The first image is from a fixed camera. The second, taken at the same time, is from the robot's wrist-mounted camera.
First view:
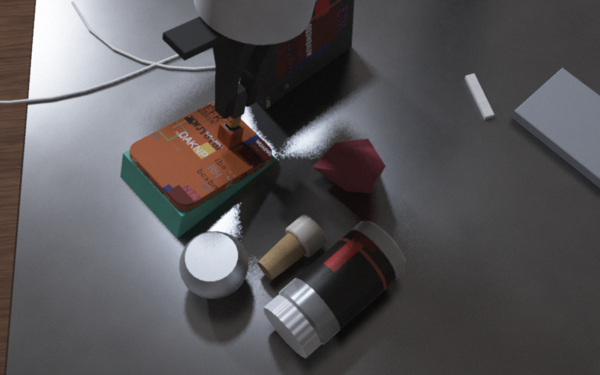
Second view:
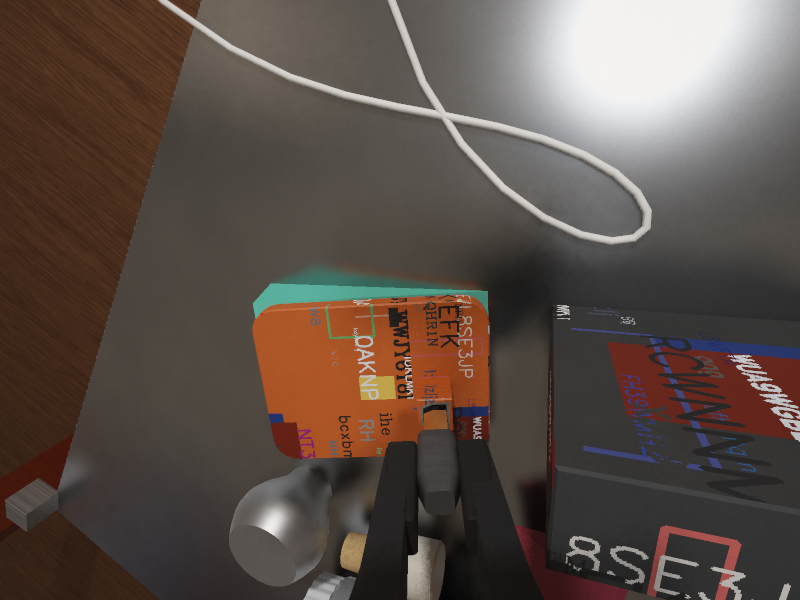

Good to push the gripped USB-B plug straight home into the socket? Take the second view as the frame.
Yes. It's lined up and straight, so push it straight in.
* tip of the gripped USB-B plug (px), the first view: [232, 123]
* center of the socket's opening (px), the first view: [231, 125]
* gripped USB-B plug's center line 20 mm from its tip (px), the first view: [235, 103]
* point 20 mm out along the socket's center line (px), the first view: [235, 106]
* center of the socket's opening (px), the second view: [435, 415]
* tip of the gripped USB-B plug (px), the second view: [435, 420]
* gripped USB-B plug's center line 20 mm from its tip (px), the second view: [437, 462]
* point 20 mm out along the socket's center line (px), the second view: [437, 456]
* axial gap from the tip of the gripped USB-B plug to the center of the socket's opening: 2 mm
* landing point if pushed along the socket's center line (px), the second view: [435, 415]
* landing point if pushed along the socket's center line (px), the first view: [231, 125]
